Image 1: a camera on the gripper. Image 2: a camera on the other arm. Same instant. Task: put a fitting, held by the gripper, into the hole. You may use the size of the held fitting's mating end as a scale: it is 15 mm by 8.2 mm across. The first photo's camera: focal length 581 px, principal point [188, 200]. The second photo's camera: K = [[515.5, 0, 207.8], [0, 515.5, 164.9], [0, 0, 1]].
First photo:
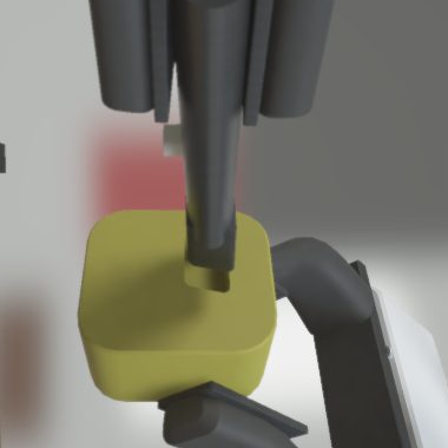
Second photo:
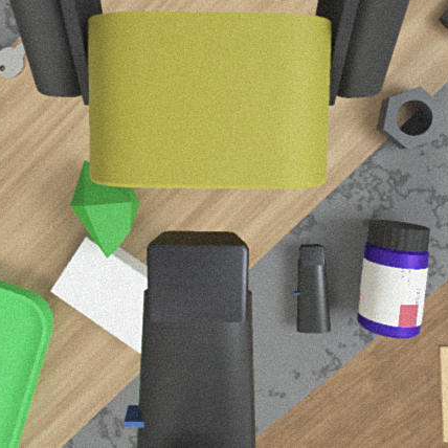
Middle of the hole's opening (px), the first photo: [206, 259]
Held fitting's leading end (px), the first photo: [209, 239]
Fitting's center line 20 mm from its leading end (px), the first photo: [209, 163]
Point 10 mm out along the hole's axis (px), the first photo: [208, 228]
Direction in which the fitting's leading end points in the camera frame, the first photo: [0.03, 0.66, 0.75]
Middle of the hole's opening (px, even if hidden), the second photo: [184, 176]
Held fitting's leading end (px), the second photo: [198, 237]
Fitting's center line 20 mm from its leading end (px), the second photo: [197, 361]
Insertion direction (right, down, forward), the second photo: [0.01, -1.00, -0.09]
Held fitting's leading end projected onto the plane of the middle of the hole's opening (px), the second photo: [199, 177]
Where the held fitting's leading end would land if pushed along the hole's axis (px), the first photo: [207, 268]
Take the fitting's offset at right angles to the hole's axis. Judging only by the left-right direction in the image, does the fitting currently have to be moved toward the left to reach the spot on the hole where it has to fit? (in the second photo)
Yes
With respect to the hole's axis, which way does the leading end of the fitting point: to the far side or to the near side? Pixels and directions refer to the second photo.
Near side
